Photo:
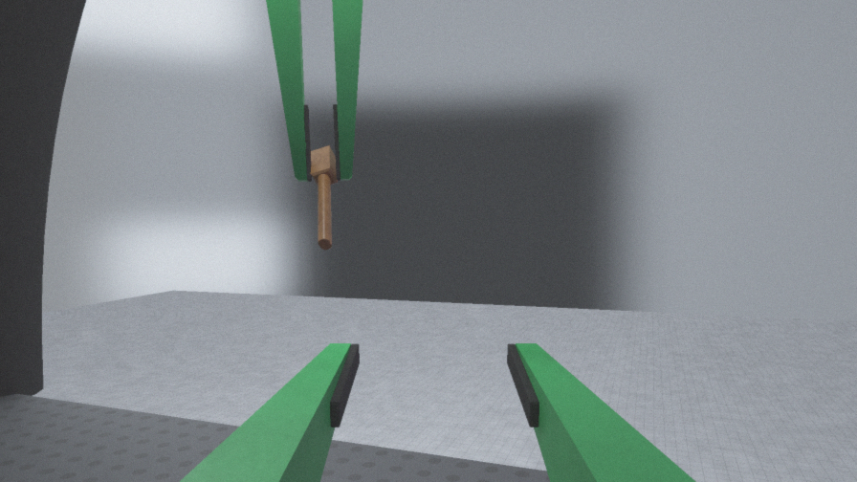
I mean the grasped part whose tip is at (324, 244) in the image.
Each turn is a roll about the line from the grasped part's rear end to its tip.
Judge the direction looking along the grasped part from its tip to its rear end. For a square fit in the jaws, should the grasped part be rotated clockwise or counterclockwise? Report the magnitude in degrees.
Clockwise, 20°

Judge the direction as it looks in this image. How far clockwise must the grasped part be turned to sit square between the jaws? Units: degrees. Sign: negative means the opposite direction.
+20

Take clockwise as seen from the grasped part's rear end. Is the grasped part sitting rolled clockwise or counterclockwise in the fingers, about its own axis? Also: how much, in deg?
Clockwise, 20°
